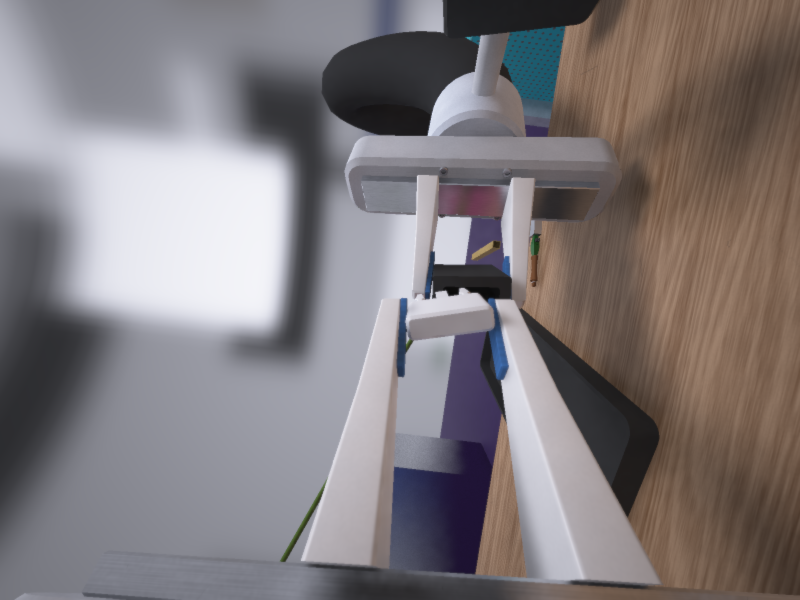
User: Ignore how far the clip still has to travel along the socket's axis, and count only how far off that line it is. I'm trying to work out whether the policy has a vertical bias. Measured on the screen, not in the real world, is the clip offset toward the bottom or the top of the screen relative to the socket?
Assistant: Bottom
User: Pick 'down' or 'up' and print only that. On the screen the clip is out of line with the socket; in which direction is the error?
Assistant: down
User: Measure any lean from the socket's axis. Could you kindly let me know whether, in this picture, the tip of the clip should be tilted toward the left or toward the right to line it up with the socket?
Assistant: The tip should be tilted toward the right.
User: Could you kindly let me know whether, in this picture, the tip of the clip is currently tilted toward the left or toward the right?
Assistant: The tip is tilted toward the left.
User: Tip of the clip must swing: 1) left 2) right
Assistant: 2
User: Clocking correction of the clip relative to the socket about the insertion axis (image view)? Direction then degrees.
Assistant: CW 9 deg
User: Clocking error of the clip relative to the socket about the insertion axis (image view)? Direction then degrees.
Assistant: CCW 9 deg
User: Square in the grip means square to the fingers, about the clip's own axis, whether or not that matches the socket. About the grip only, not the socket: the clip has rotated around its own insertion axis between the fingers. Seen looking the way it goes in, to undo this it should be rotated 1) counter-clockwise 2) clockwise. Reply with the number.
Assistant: 2
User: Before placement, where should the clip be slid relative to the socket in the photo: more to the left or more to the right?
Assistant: It should be slid more to the right.
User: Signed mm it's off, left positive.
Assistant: 12.4 mm
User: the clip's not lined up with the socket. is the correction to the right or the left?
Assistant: to the right
